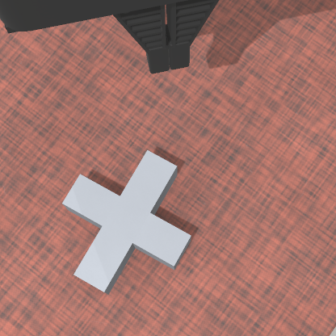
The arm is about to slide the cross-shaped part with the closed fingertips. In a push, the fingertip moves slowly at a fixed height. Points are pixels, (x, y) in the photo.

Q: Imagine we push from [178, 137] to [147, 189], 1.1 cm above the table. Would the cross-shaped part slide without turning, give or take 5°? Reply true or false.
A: true
